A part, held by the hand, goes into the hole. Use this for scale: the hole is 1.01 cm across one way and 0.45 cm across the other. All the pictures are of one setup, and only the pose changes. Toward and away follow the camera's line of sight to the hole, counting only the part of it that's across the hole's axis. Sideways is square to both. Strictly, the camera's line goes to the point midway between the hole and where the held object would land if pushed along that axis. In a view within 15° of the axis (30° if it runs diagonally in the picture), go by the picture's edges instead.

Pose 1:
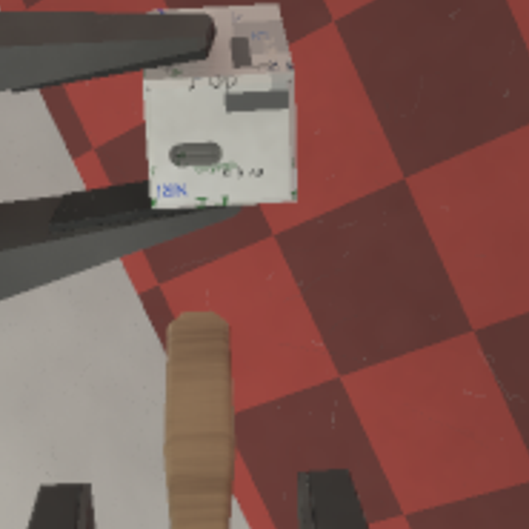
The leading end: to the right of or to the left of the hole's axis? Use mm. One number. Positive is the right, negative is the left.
-0.4
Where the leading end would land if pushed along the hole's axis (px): [193, 154]
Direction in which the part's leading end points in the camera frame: [0.00, -0.48, 0.88]

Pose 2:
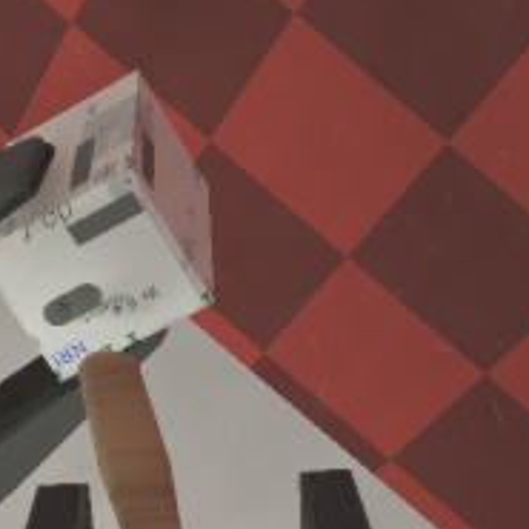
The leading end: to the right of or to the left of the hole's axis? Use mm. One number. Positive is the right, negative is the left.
5.8
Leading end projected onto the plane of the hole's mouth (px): [109, 318]
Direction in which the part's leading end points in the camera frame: [-0.15, -0.38, 0.91]

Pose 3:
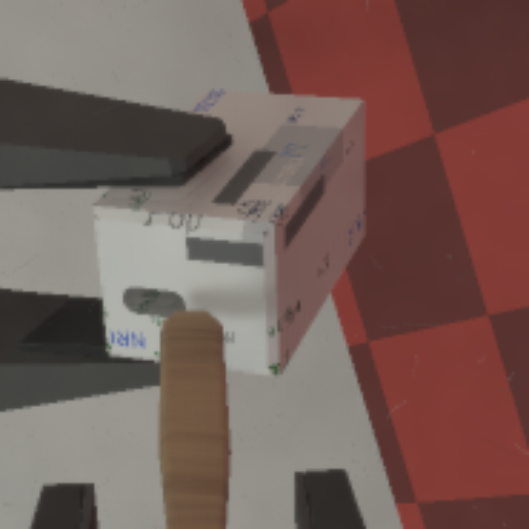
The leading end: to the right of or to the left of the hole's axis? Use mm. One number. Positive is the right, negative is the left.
5.6
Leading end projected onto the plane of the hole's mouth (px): [200, 304]
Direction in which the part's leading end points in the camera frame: [-0.01, -0.48, 0.88]

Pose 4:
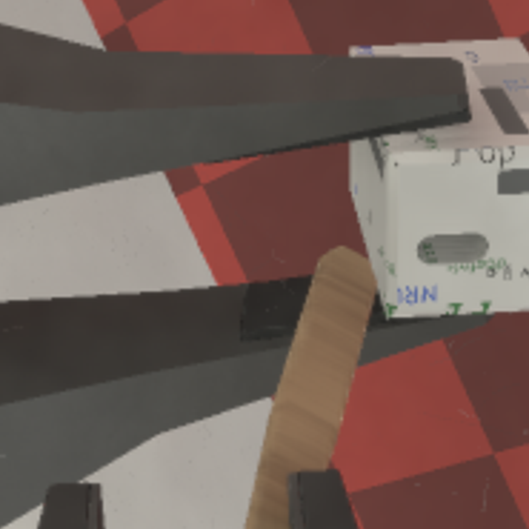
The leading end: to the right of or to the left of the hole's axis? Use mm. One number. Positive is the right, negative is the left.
-13.5
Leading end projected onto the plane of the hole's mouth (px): [352, 255]
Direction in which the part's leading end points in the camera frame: [0.24, -0.62, 0.75]

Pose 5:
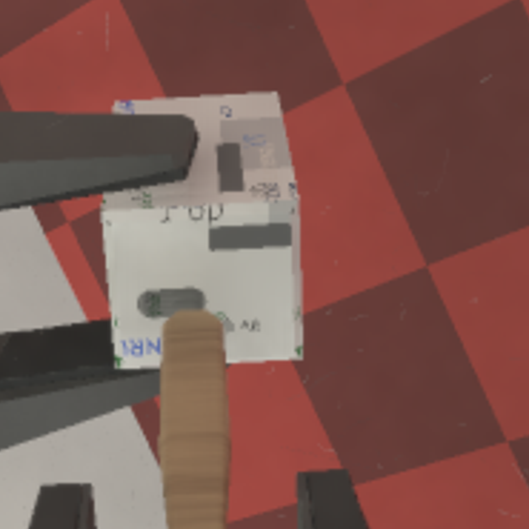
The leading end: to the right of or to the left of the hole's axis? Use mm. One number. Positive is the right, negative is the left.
2.9
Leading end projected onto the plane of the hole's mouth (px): [192, 315]
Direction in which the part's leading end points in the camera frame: [-0.01, -0.48, 0.88]

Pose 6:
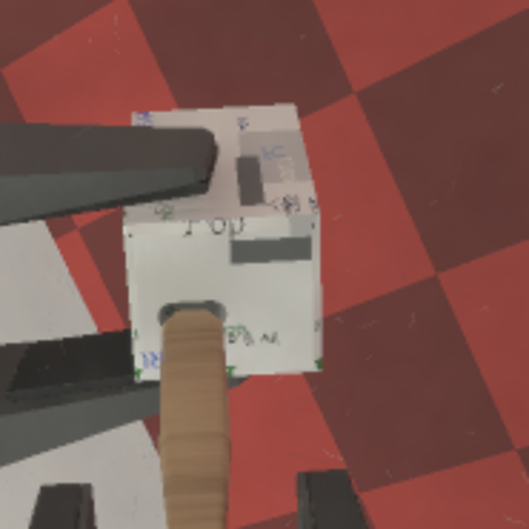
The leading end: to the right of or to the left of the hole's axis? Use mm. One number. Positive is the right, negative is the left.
0.0
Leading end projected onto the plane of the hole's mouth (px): [192, 315]
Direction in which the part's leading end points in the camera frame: [-0.01, -0.48, 0.88]

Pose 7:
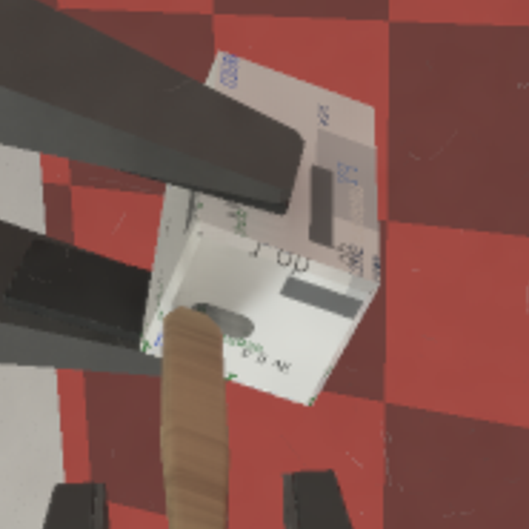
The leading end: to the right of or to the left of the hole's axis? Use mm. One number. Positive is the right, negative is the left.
-4.2
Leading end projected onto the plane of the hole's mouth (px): [192, 314]
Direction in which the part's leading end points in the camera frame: [-0.01, -0.48, 0.88]

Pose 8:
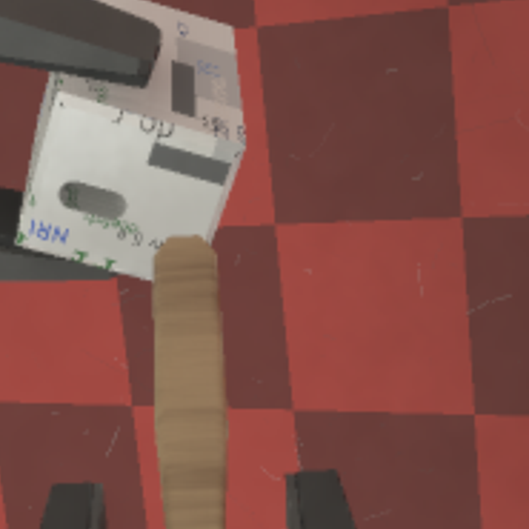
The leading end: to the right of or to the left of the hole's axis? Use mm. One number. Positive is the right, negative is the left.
13.2
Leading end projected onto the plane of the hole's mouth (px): [183, 208]
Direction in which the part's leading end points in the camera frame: [-0.03, -0.67, 0.74]
